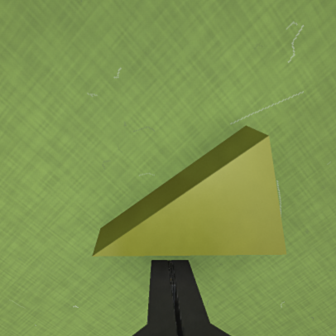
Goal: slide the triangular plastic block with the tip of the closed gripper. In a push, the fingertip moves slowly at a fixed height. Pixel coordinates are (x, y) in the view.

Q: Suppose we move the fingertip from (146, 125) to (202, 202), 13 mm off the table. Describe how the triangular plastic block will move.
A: It slides along with almost no turn.
